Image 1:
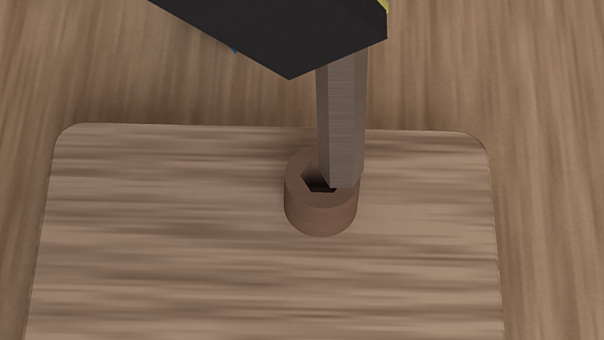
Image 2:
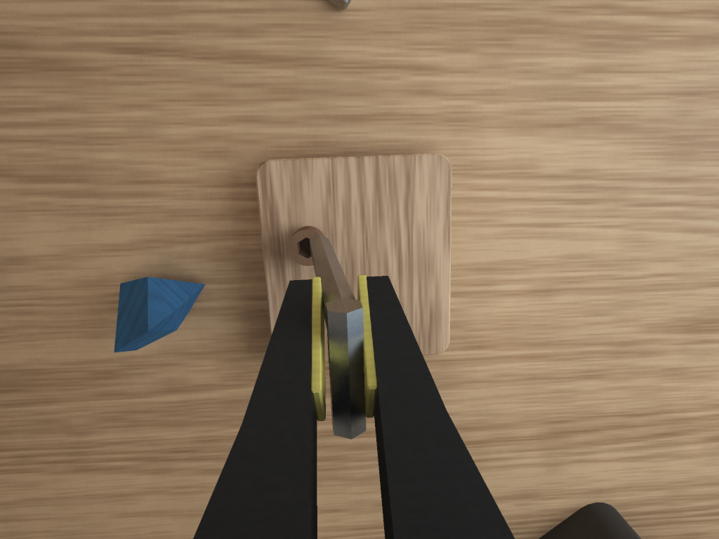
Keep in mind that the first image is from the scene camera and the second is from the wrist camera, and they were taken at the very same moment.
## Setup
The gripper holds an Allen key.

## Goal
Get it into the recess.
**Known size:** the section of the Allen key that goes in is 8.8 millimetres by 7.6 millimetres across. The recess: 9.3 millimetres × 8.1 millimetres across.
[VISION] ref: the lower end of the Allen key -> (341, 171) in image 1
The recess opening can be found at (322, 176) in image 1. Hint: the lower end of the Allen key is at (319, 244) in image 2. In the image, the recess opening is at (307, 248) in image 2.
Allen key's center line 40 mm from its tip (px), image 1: (341, 61)
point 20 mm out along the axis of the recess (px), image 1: (326, 119)
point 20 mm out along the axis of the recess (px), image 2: (303, 258)
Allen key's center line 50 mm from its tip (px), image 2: (332, 284)
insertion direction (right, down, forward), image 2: [-0.06, -0.22, 0.97]
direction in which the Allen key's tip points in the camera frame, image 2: [-0.17, -0.26, 0.95]
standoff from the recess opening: 10 mm
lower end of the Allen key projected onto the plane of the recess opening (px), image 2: (320, 239)
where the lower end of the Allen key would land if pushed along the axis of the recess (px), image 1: (338, 200)

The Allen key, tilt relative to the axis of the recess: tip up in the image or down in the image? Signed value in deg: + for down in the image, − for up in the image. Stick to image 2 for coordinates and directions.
-3

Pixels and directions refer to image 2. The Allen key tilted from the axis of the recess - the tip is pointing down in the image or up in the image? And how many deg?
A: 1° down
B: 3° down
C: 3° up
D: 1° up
C

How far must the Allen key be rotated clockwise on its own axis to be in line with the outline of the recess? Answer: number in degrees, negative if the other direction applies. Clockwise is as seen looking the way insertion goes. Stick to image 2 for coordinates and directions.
0

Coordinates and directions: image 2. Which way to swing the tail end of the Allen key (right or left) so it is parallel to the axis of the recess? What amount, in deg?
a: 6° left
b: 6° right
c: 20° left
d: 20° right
a

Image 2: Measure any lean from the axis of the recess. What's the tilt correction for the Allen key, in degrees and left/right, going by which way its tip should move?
6° right

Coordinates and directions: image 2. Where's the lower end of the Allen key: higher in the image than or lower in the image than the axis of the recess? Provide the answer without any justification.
higher
